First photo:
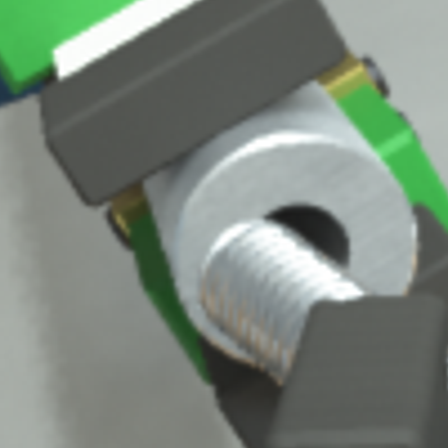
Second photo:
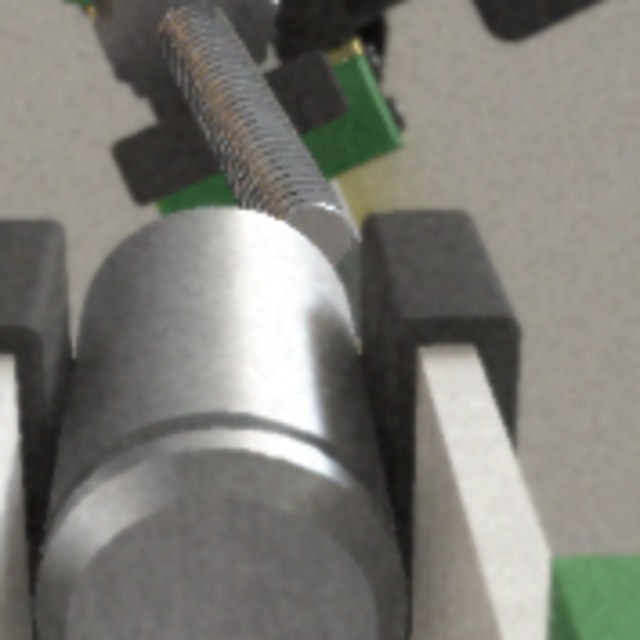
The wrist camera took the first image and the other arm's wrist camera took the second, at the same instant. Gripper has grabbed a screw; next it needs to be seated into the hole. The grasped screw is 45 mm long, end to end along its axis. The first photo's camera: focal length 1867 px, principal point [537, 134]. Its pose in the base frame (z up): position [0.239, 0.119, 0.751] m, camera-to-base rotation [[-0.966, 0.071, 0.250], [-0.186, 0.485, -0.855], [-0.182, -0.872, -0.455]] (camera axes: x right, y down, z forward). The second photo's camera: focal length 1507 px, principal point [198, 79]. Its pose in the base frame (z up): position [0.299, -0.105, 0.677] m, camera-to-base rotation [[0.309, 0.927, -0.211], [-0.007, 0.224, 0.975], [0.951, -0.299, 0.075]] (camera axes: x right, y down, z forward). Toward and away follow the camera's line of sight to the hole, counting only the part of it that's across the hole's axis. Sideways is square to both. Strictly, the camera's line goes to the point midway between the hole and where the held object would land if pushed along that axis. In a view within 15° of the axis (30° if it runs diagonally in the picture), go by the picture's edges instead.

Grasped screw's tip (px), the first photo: [248, 274]
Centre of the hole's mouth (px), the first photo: [298, 254]
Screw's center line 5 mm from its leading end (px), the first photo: [284, 303]
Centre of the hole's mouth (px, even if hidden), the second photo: [215, 330]
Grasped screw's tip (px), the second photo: [310, 244]
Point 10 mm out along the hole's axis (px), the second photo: [213, 269]
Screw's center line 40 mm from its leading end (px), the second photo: [187, 21]
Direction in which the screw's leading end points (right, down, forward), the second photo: [0.27, 0.51, -0.82]
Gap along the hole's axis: 21 mm
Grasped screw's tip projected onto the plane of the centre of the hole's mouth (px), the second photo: [330, 365]
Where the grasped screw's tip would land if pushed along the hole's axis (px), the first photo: [210, 188]
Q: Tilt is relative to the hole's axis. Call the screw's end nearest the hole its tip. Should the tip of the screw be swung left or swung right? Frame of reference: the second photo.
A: It should be swung left.
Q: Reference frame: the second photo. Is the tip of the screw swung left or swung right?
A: It's swung right.
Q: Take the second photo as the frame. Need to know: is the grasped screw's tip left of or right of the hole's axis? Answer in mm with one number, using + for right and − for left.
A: 8
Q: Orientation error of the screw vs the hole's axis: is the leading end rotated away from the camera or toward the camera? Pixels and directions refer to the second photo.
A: Away
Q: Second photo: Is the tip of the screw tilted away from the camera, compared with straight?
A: Yes
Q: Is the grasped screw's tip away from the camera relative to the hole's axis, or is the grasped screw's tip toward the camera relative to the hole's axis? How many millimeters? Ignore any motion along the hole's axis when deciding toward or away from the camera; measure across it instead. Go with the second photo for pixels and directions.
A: Away, 4 mm
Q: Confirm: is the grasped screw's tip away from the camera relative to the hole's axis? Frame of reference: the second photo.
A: Yes
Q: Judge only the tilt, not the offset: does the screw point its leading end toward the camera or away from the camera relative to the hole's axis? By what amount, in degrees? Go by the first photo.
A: Toward, 14.3°
